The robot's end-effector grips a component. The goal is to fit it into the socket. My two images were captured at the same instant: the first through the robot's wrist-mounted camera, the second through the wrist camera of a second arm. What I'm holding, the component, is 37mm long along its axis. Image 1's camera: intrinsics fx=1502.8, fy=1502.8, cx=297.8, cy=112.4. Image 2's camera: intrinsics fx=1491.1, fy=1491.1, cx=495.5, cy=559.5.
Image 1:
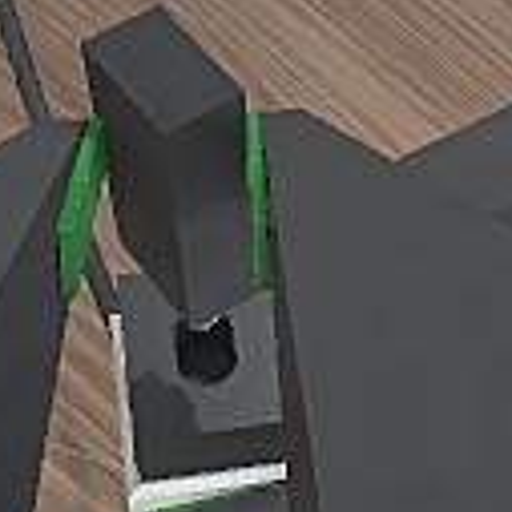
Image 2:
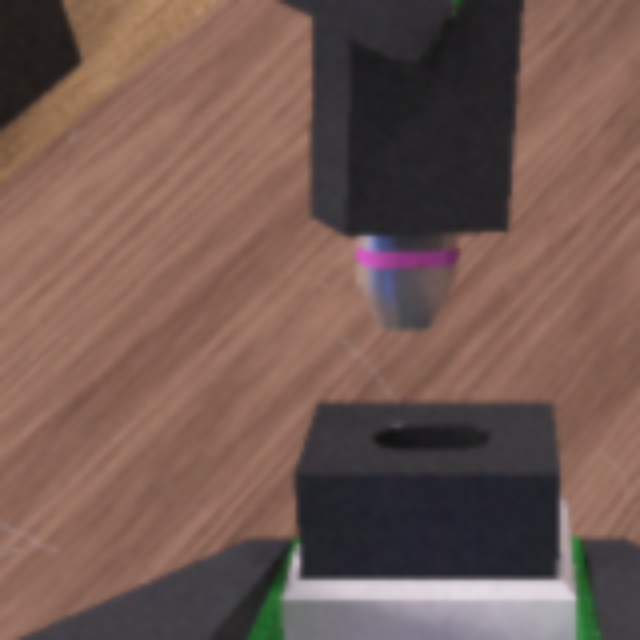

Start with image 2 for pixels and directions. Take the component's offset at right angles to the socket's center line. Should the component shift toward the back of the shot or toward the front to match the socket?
Toward the front

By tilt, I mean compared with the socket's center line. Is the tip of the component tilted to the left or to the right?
The tip is tilted to the left.

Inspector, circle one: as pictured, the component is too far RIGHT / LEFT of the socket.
Left

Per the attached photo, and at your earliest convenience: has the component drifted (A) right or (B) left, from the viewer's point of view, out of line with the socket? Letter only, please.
B

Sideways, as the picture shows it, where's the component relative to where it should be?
Too far left
